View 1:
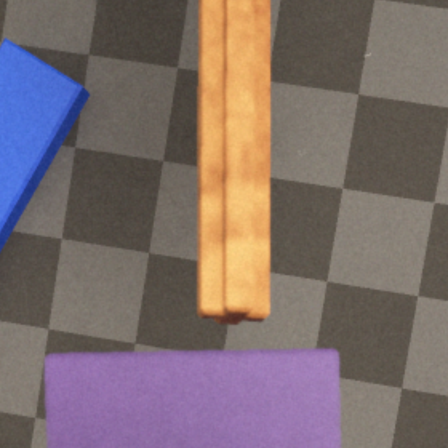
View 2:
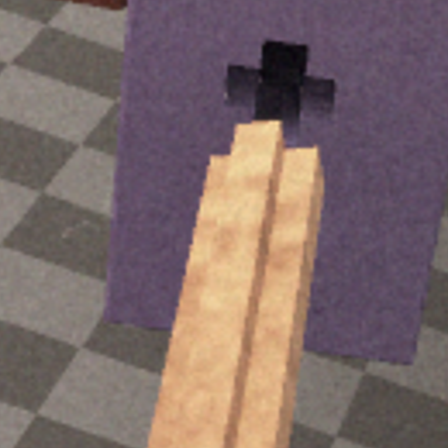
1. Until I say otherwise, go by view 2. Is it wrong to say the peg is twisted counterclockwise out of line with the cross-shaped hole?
No
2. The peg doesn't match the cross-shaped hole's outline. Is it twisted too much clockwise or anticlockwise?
anticlockwise
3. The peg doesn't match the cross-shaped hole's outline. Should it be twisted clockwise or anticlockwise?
clockwise
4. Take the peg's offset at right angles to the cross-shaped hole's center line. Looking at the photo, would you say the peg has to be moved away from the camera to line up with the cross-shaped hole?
No
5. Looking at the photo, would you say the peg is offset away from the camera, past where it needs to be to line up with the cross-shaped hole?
Yes
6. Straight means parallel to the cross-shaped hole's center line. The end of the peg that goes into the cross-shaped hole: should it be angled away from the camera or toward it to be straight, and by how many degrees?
Away from the camera, 1.5°
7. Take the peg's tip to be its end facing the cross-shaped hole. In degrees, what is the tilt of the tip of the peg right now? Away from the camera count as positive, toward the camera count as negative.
-1.5°
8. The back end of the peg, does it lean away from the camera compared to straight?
Yes
